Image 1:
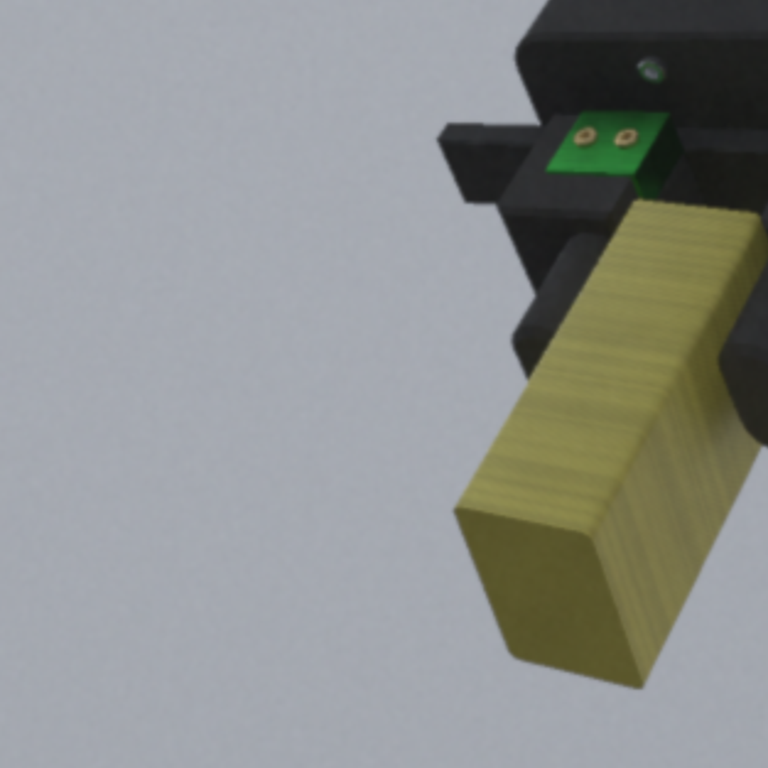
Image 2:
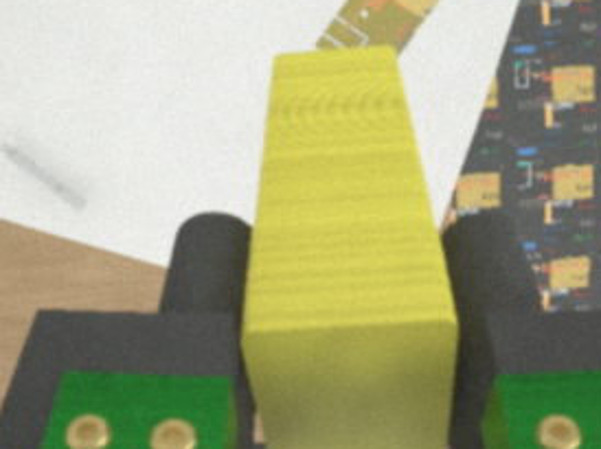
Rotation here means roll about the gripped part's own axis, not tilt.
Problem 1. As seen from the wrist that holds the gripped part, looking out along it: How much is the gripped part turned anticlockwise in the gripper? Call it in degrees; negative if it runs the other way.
5

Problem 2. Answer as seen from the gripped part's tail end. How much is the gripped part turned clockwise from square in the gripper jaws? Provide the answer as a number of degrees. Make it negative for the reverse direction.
-5

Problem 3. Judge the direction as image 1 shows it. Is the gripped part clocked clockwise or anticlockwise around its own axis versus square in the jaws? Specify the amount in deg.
clockwise, 5°

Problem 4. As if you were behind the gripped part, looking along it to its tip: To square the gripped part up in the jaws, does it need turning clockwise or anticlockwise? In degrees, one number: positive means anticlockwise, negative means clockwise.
-5
